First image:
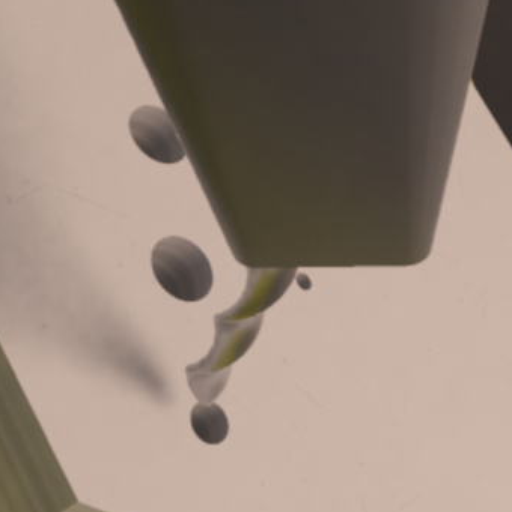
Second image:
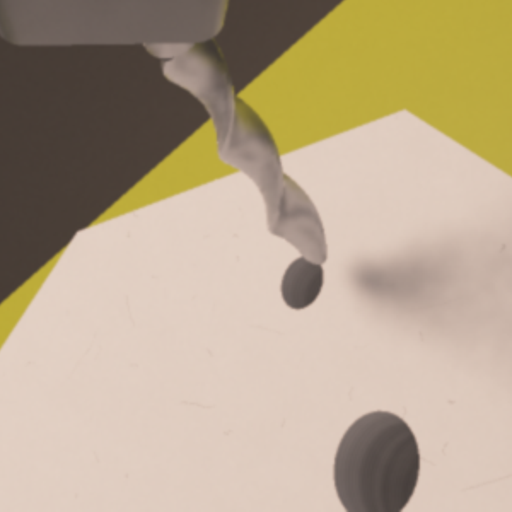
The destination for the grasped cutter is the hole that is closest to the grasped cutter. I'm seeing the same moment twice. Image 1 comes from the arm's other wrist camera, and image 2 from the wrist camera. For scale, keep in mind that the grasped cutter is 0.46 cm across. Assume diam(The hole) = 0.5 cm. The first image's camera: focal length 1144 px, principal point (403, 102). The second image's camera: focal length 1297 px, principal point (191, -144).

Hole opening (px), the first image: (209, 422)
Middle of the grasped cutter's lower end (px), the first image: (199, 386)
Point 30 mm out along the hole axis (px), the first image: (392, 304)
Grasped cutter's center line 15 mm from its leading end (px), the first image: (238, 322)
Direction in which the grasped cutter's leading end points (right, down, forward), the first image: [-0.37, 0.59, 0.72]
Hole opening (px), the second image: (302, 282)
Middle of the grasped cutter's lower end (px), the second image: (309, 246)
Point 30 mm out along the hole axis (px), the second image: (69, 160)
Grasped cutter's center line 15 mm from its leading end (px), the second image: (250, 154)
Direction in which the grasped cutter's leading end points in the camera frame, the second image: [0.37, 0.68, 0.63]
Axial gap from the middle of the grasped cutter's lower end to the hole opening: 0.54 cm
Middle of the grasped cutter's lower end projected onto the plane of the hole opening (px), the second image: (346, 266)
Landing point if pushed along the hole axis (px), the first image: (170, 406)
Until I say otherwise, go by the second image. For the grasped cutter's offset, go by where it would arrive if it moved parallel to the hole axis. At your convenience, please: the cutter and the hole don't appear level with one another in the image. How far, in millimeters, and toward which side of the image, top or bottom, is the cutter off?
Toward the top, 3.1 mm
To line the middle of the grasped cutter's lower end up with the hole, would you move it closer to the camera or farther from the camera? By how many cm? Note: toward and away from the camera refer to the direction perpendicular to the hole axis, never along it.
0.40 cm farther
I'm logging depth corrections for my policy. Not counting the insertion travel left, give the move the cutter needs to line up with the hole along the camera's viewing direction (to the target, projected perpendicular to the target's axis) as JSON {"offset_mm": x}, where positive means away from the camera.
{"offset_mm": 4.0}
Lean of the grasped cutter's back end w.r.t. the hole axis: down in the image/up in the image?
Up
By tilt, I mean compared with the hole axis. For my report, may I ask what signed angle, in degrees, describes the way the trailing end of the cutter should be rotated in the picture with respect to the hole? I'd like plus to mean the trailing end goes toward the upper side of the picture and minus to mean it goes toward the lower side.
-16°
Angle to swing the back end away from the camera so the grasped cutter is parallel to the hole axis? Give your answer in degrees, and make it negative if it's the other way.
13
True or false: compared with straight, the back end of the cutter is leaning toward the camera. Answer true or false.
true
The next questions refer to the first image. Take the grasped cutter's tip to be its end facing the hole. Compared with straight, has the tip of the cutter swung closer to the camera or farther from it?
farther
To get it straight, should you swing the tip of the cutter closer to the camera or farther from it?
closer
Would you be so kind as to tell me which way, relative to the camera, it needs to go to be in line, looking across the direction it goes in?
Away from the camera
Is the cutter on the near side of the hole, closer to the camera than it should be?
Yes
